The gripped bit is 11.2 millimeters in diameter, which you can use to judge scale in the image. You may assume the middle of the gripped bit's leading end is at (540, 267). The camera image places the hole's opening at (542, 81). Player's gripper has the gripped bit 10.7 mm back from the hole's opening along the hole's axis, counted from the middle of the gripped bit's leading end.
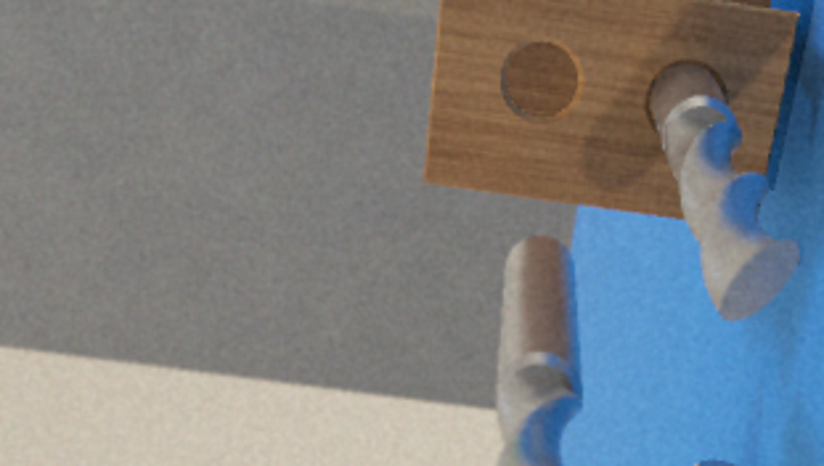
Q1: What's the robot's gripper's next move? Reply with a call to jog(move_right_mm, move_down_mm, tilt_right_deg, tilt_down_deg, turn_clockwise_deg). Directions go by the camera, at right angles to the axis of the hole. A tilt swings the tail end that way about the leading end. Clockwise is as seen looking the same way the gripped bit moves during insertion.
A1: jog(0.7, -26.8, 0, 0, 0)
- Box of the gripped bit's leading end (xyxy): [512, 240, 567, 294]
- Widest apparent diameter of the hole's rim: 76 px
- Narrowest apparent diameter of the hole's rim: 72 px
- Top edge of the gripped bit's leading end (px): (539, 240)
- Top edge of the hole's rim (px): (541, 42)
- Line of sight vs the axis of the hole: 11°
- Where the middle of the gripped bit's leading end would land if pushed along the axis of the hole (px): (540, 248)
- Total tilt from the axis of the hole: 0°
